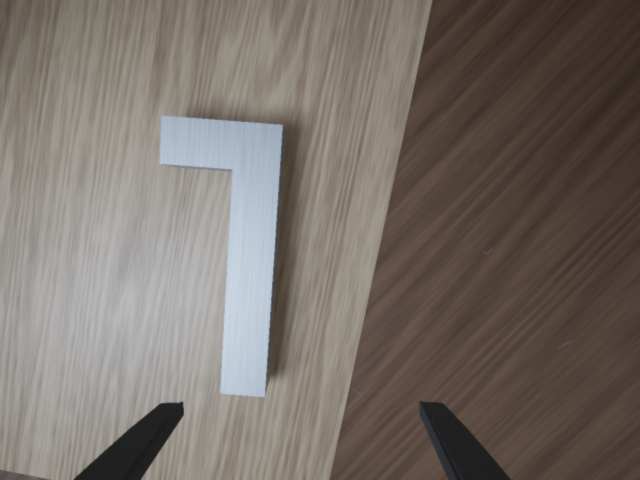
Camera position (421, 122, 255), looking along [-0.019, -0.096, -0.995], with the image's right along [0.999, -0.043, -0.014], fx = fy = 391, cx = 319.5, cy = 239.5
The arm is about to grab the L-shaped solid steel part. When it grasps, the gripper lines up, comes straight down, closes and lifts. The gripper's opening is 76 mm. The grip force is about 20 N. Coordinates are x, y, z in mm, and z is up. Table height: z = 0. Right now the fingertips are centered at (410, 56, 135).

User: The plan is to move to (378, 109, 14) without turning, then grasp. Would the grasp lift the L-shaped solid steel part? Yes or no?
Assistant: Yes
